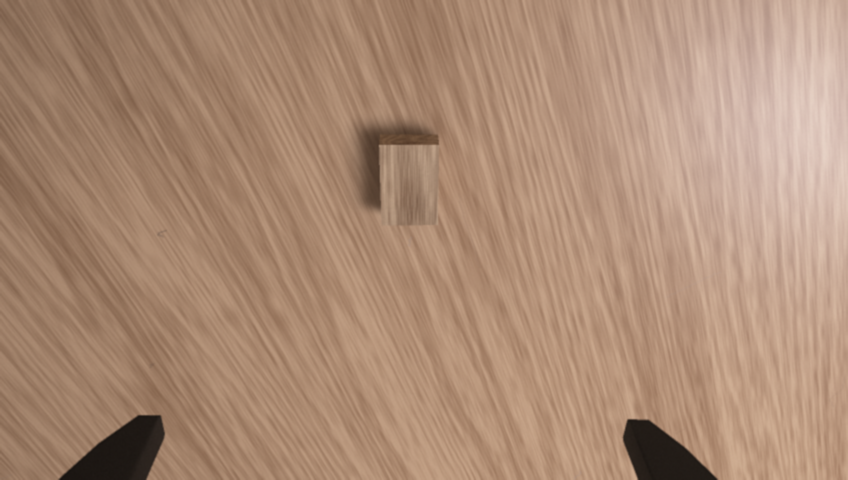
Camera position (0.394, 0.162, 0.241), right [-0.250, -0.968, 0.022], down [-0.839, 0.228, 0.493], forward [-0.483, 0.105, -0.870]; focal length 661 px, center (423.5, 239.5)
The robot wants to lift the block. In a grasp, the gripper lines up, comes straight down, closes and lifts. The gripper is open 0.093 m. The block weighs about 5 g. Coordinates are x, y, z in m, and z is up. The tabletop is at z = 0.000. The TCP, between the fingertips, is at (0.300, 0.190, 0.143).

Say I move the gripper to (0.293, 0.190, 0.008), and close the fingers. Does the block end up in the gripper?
Yes.

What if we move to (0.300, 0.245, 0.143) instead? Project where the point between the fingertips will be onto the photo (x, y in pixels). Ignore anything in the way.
(142, 479)

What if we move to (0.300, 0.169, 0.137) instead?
(493, 383)

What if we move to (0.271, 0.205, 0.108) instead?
(374, 414)

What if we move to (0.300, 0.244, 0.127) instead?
(173, 420)

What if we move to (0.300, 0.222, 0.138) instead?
(251, 439)

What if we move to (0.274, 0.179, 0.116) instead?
(468, 411)

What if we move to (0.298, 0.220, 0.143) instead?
(259, 460)
